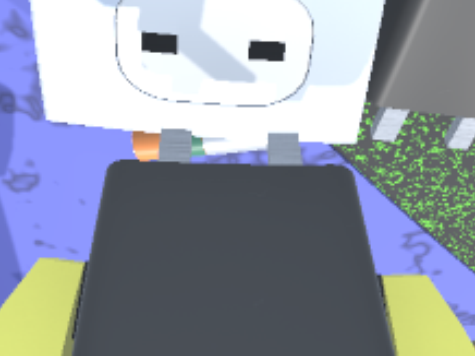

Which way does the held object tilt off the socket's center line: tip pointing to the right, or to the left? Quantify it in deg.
1.7° left

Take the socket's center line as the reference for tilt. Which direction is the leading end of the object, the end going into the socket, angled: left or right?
left
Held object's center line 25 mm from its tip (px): [230, 222]

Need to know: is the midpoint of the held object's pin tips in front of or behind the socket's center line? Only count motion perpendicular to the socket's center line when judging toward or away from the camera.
Behind
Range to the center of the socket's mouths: 14.6 cm
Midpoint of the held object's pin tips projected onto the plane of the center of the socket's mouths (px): [230, 109]
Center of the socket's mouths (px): [213, 47]

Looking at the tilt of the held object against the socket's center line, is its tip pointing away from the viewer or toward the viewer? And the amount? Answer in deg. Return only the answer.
5.6° away

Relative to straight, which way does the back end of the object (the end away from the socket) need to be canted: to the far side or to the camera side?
Far side
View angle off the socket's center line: 38.9°
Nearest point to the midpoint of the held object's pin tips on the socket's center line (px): [210, 74]
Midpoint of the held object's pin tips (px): [229, 136]
